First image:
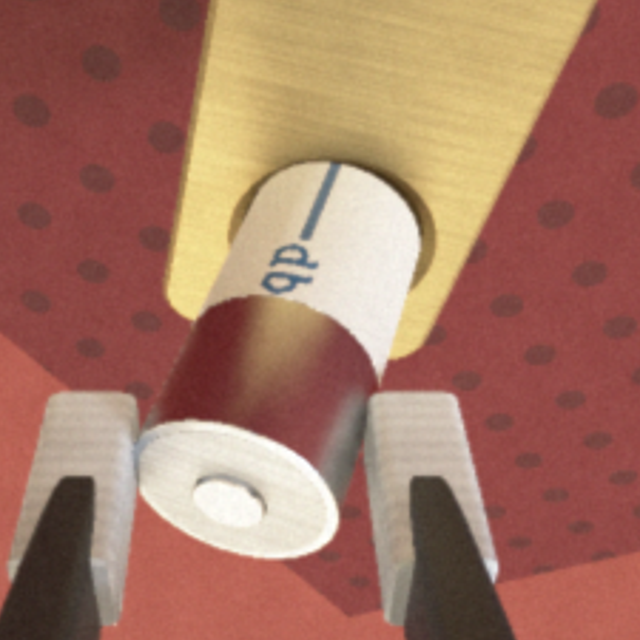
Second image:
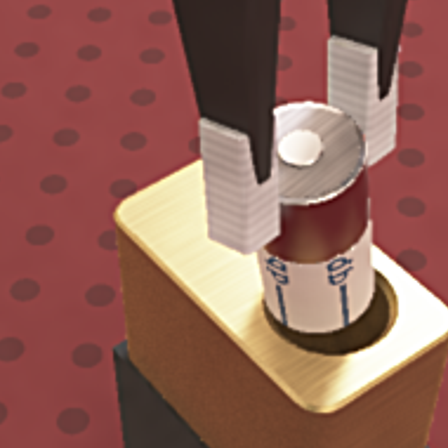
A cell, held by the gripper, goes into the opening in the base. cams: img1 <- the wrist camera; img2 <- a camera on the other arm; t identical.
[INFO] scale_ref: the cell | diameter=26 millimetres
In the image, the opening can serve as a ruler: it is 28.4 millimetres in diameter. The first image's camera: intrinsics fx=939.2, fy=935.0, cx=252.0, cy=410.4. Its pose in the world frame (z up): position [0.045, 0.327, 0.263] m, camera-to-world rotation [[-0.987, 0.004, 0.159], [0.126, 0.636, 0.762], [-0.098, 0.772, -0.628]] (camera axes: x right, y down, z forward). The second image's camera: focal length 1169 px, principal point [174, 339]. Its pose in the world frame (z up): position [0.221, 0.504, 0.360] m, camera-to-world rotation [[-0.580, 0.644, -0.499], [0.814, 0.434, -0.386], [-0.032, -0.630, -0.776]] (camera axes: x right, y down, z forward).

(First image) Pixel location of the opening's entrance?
[330, 244]
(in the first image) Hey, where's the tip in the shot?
[333, 234]
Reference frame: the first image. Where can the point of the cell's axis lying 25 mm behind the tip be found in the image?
[288, 349]
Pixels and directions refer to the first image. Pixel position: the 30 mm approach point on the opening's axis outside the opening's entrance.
[320, 390]
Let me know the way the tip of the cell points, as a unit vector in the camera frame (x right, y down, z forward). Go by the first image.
[0.30, -0.74, 0.61]
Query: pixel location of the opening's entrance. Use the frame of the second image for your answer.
[330, 302]
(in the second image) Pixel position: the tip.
[318, 286]
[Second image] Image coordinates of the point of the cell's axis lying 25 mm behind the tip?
[310, 224]
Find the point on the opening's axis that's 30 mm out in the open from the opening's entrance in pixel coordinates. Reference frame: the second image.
[340, 212]
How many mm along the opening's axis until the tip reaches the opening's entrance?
2.5 mm
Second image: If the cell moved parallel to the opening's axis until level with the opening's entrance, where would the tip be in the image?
[317, 293]
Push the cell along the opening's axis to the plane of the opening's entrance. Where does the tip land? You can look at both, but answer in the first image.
[334, 224]
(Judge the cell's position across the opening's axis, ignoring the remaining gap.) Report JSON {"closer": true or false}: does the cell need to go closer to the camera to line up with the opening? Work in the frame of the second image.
{"closer": true}
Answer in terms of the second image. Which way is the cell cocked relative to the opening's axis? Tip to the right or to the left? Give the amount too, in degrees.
Right, 6.8 degrees
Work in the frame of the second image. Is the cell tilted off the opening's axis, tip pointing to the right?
Yes
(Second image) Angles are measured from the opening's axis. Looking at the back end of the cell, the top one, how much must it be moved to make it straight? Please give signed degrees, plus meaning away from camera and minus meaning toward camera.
+9.4°
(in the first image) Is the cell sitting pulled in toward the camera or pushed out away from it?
Pulled in toward the camera, 4.1 mm.
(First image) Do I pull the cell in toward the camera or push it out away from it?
Push it out away from the camera, 4.1 mm.
